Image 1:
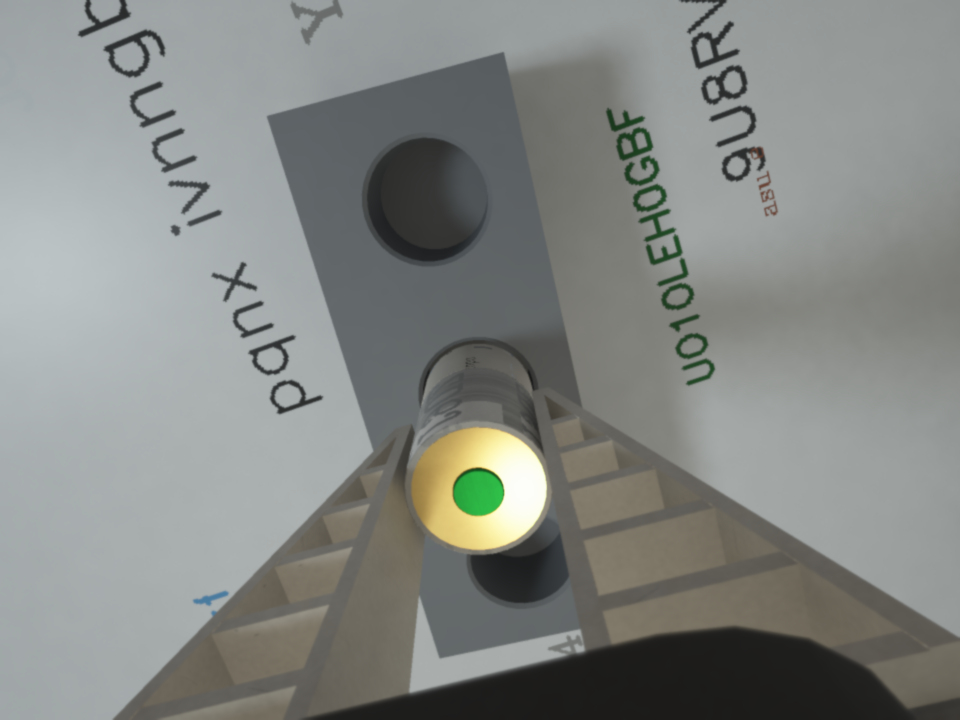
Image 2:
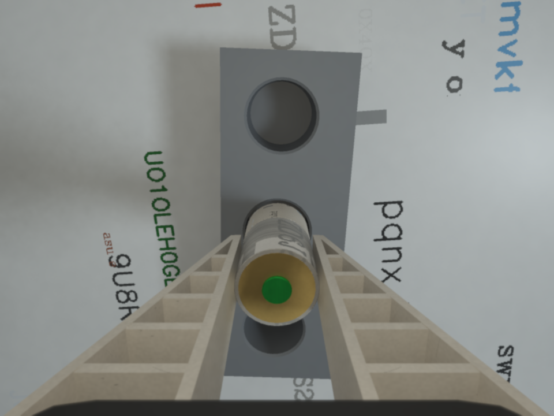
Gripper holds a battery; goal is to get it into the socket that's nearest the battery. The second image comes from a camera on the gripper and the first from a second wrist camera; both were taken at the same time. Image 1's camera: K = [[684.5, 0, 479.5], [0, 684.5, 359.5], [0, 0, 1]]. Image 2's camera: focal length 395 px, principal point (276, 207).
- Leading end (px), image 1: (478, 394)
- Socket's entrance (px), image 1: (478, 395)
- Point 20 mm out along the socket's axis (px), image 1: (478, 426)
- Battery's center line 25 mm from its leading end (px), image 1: (478, 434)
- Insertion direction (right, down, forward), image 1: [0.00, -0.28, 0.96]
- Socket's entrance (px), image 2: (277, 231)
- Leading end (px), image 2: (277, 232)
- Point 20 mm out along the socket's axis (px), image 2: (277, 250)
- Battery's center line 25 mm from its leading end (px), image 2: (277, 256)
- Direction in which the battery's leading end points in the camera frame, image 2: [0.00, -0.28, 0.96]
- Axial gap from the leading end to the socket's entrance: 0 mm
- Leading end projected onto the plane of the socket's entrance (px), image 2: (277, 232)
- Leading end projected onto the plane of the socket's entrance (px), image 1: (478, 394)
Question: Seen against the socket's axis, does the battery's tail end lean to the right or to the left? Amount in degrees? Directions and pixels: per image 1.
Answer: 0°
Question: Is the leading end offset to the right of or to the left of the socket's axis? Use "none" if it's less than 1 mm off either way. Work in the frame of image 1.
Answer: none
